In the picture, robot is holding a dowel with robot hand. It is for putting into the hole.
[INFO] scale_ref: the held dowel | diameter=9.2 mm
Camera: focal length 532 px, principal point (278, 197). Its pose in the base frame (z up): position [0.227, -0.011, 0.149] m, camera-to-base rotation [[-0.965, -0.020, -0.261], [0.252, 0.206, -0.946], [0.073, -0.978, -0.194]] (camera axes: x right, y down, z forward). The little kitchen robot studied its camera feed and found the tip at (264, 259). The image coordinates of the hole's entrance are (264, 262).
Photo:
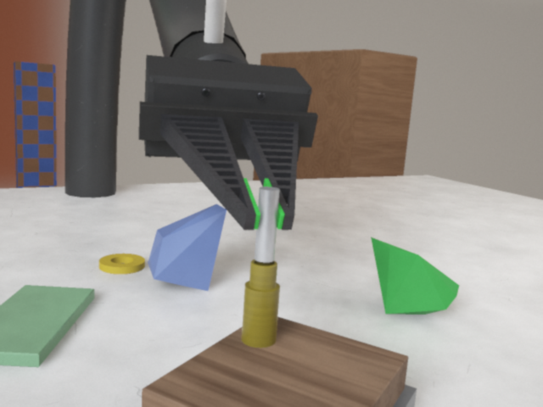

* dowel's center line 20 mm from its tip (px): (267, 217)
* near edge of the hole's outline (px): (263, 265)
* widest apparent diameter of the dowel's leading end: 20 px
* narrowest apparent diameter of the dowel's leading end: 6 px
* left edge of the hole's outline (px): (254, 261)
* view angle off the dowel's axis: 72.1 degrees
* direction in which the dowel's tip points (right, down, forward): [-0.07, 0.98, 0.19]
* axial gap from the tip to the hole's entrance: 1.5 mm
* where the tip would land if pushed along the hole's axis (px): (264, 262)
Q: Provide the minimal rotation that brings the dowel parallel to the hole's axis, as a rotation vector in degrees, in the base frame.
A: [0, 0, 0]
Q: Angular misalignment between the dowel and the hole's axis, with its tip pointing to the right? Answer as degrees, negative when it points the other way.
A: 0.0
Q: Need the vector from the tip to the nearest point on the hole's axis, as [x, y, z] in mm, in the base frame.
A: [0.0, 0.0, 0.0]
